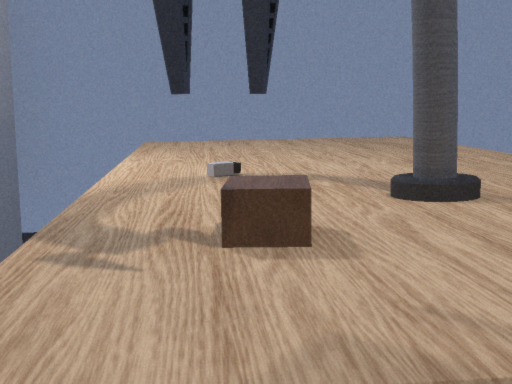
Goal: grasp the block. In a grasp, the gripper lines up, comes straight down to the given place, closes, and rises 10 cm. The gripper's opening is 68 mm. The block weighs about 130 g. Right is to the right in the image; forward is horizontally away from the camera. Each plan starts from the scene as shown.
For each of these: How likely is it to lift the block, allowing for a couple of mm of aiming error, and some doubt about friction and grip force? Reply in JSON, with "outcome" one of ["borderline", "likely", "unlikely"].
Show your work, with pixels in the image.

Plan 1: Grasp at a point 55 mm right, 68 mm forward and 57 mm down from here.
Open fingertips: [280, 182] and [332, 172]
Their height above the table: 47 mm
Way in: clear.
Between the pads: nothing. They close 6 mm short of it.
Answer: {"outcome": "unlikely"}

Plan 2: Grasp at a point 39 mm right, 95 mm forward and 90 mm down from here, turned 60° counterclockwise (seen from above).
Open fingertips: [264, 211] and [305, 225]
Their height above the table: 14 mm
Way in: a finger hits the block at [267, 177].
Answer: {"outcome": "unlikely"}
